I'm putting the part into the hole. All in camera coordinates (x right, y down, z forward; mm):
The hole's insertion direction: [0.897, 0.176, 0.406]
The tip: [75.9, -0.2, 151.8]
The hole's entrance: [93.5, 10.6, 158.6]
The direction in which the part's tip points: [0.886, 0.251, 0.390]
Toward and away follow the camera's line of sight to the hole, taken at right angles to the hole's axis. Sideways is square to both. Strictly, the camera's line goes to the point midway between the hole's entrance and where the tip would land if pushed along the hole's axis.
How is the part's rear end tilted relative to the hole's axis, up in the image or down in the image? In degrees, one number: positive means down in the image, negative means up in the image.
-4
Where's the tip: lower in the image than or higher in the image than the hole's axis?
higher
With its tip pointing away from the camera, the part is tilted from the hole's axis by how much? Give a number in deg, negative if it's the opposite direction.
-1
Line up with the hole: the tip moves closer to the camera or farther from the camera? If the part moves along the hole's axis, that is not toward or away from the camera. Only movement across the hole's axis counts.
closer
